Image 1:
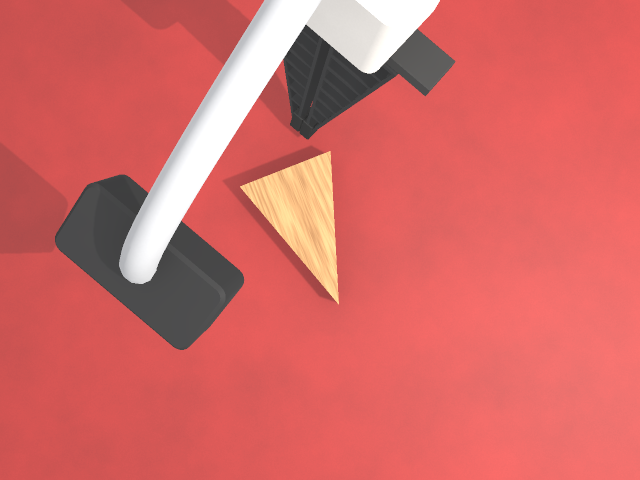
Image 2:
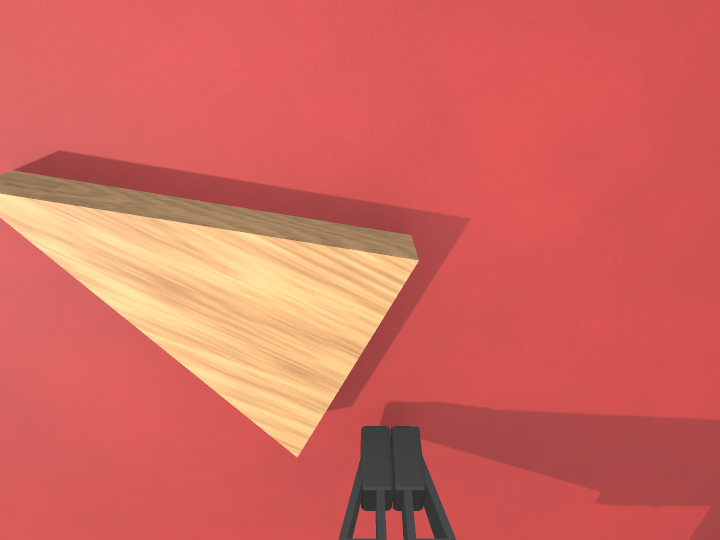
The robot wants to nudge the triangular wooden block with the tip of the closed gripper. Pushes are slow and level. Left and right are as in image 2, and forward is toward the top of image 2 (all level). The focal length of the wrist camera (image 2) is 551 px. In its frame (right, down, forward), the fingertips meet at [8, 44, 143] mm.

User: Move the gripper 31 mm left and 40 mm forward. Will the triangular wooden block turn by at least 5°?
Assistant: No.
